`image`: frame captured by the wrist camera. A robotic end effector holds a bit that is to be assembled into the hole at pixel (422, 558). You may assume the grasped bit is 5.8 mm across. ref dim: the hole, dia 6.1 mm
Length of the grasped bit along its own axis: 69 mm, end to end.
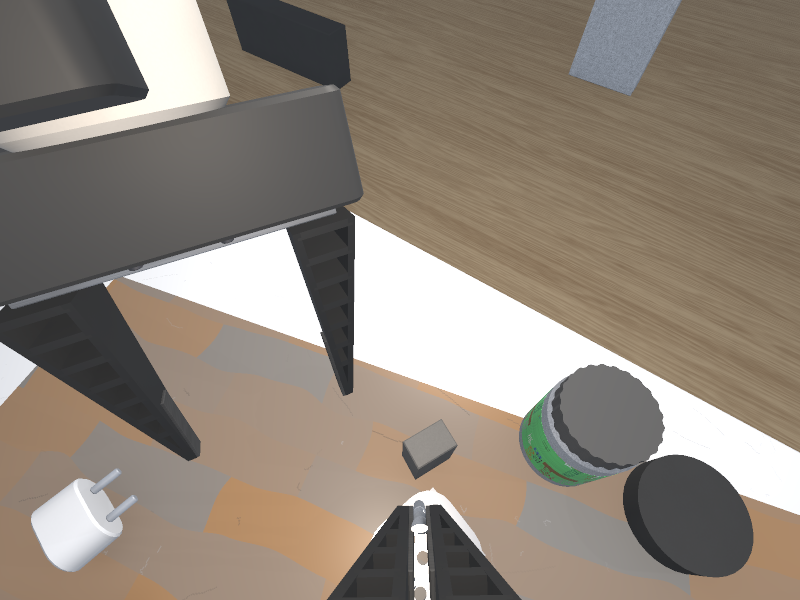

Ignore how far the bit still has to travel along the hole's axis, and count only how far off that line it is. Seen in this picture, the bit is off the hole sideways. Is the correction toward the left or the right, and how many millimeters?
Toward the right, 2.0 mm
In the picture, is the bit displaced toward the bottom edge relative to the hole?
No
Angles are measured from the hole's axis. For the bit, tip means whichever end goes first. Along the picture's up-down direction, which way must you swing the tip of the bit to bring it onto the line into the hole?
Downward
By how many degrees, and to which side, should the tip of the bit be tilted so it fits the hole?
3° to the left
